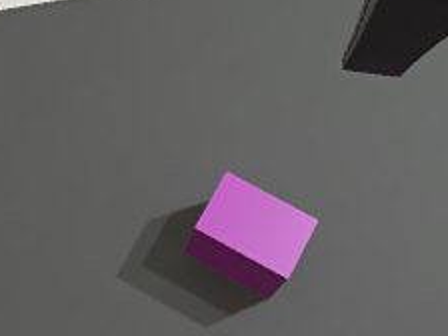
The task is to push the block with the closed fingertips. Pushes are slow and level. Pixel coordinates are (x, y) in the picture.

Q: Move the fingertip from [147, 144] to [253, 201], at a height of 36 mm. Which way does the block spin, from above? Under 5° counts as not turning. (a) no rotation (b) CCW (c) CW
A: c

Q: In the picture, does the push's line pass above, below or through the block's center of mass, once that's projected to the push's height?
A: Above it

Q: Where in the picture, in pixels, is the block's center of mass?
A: [248, 236]

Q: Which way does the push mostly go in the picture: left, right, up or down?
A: right
